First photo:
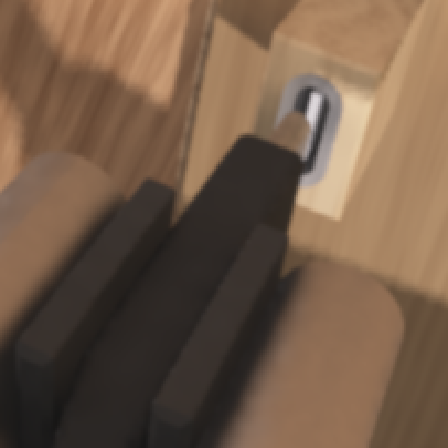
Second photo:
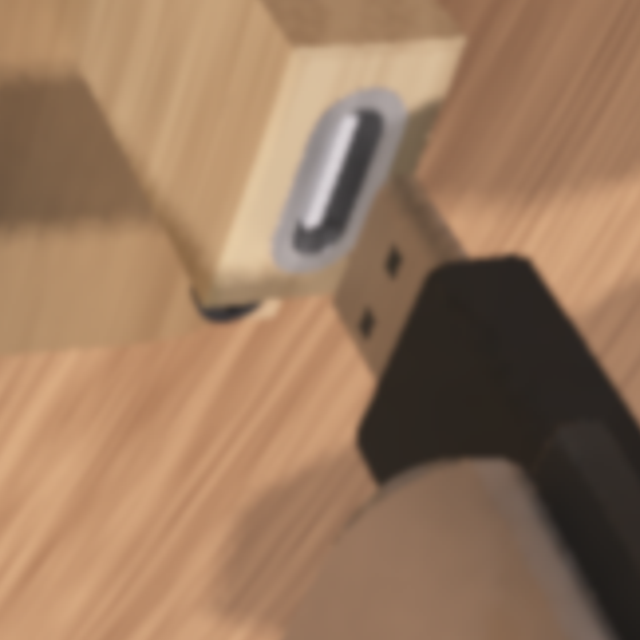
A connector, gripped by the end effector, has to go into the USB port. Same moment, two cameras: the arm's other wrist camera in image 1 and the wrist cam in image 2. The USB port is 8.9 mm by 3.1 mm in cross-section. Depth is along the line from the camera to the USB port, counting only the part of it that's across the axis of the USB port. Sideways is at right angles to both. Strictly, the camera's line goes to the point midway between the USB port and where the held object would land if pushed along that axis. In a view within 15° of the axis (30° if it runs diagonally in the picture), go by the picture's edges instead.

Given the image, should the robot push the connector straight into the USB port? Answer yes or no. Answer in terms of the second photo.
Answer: Yes. It's lined up and straight, so push it straight in.
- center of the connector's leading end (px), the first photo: (290, 154)
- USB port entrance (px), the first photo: (305, 131)
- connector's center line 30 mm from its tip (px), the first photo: (138, 403)
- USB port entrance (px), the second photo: (337, 183)
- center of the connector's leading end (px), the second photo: (373, 241)
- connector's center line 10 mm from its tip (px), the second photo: (466, 396)
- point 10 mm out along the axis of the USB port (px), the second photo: (427, 328)
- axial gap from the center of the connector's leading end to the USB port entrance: 4.1 mm
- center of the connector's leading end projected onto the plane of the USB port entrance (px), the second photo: (338, 184)
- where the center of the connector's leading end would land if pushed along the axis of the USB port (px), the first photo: (305, 130)
